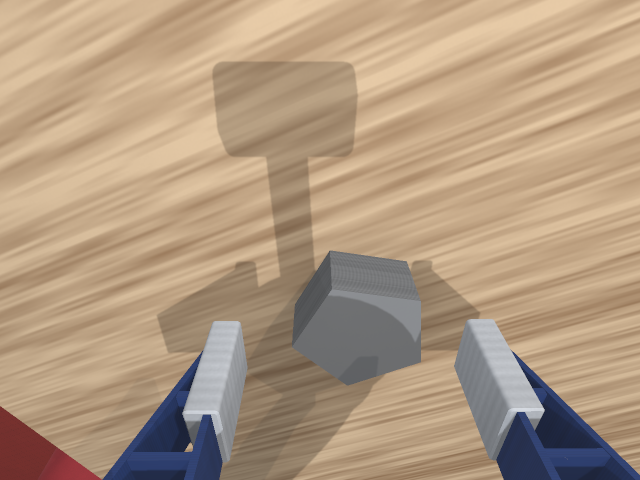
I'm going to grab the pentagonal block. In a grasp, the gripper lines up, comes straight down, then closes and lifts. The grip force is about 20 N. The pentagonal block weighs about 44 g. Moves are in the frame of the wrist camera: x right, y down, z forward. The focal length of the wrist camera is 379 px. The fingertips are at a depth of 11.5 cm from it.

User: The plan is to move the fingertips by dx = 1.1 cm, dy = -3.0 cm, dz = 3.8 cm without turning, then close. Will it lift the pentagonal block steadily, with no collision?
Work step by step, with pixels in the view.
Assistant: Open fingertips: (289, 244) and (450, 243)
Their height above the table: 0.3 cm
Way in: clear.
The fingers overlap it by 2.3 cm from their tips.
They only catch its edge, so the first finger pushes it aside.
Answer: No
